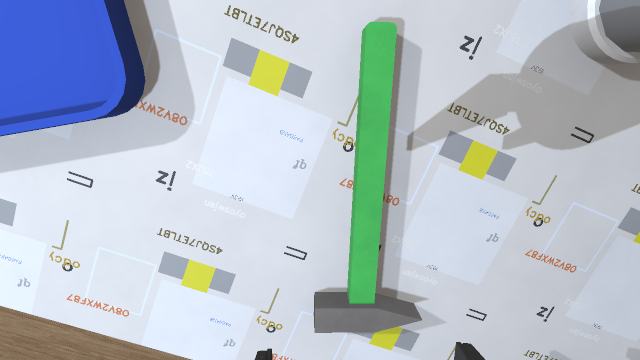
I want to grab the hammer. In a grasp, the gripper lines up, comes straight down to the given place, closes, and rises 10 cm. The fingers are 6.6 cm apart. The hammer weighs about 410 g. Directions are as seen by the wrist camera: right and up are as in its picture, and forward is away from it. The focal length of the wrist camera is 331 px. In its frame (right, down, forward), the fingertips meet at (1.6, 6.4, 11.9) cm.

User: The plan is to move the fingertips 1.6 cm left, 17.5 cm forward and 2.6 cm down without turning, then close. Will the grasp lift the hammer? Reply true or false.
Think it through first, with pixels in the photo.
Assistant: Open fingertips: (282, 281) and (356, 279)
Their height above the table: 1.0 cm
Way in: a finger hits the hammer at (358, 289).
Answer: false

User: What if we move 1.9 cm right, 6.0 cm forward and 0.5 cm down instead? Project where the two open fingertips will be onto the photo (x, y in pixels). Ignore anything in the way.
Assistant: (323, 308) and (443, 304)

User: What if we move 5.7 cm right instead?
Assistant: (432, 359) and (609, 352)

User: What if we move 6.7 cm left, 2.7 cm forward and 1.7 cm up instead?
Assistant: (128, 287) and (279, 283)

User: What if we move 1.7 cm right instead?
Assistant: (321, 359) and (501, 352)
